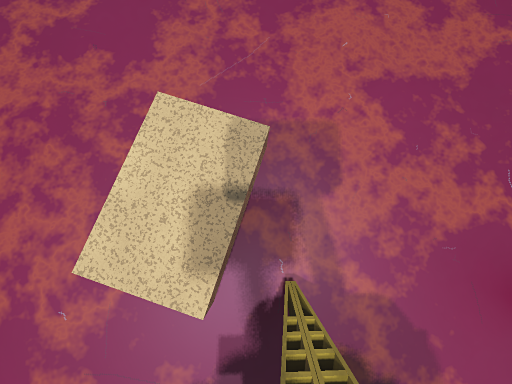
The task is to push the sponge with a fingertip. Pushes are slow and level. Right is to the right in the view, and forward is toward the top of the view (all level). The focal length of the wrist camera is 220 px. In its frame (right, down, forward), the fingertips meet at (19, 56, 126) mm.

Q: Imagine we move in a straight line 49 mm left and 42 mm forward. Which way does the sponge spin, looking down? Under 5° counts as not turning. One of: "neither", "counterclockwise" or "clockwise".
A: neither

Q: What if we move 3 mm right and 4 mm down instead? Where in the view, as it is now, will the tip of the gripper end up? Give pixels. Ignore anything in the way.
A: (293, 288)

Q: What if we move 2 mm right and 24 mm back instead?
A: (295, 335)

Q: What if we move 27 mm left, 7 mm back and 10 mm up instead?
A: (241, 309)
